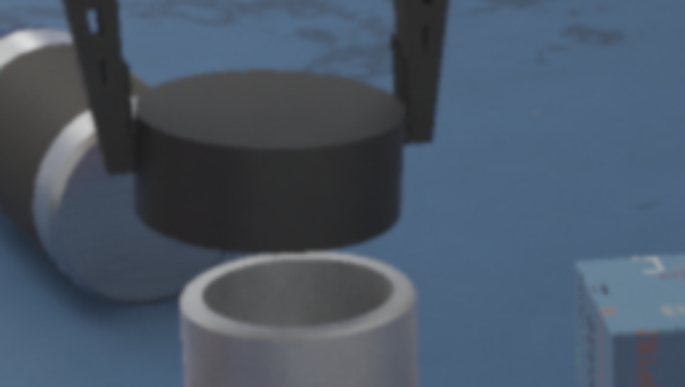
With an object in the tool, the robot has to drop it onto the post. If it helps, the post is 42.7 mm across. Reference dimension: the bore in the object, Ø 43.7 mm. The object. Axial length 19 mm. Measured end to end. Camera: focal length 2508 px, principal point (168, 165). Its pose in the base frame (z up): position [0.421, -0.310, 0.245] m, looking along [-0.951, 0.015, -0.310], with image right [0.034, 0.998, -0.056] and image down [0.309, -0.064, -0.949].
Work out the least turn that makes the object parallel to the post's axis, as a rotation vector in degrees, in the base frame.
[4, 0, 0]

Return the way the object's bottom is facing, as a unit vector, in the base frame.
[-0.01, -0.06, -1.00]
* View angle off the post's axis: 69°

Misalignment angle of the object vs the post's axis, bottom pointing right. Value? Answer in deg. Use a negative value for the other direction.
-4

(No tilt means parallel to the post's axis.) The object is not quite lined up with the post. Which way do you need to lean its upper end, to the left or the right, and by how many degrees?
To the left, 4°

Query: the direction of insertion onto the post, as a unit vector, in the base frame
[0.00, 0.00, -1.00]
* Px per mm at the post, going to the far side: 2.0
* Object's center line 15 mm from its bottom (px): (269, 129)

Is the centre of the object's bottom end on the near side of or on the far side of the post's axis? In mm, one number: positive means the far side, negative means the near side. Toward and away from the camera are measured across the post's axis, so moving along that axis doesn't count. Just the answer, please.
-2.5

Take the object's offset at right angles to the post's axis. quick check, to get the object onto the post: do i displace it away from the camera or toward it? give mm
away from the camera, 2.5 mm

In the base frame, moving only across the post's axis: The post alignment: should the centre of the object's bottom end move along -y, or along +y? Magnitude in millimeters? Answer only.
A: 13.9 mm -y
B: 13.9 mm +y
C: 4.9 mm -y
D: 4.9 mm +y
D
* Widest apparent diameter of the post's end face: 225 px
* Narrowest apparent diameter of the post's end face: 81 px
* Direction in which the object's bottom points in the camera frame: [-0.01, 0.95, 0.32]
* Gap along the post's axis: 16.9 mm
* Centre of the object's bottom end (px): (267, 209)
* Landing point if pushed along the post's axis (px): (271, 297)
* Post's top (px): (297, 291)
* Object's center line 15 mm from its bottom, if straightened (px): (263, 129)

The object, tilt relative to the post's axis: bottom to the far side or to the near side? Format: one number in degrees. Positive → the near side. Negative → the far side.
0
